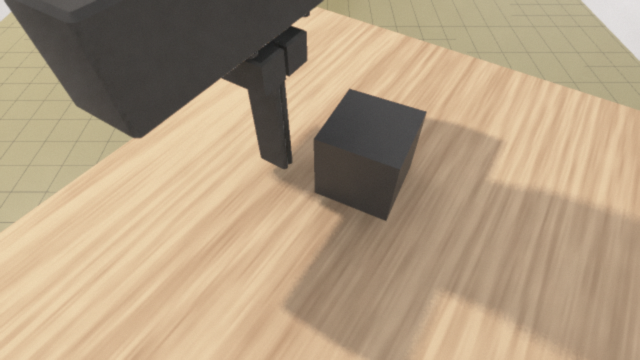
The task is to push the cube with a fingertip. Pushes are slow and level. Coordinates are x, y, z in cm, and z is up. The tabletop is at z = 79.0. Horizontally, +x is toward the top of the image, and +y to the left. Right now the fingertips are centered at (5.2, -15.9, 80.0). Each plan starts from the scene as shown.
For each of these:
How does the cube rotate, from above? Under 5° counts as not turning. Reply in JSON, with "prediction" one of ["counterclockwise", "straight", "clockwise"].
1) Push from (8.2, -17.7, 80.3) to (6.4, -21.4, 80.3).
{"prediction": "clockwise"}
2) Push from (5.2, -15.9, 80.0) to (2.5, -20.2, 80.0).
{"prediction": "counterclockwise"}
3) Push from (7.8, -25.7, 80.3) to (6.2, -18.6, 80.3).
{"prediction": "counterclockwise"}
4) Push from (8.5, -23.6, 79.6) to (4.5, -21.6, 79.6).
{"prediction": "clockwise"}
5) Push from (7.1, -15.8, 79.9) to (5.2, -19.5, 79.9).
{"prediction": "straight"}
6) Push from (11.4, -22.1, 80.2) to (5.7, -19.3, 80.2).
{"prediction": "counterclockwise"}
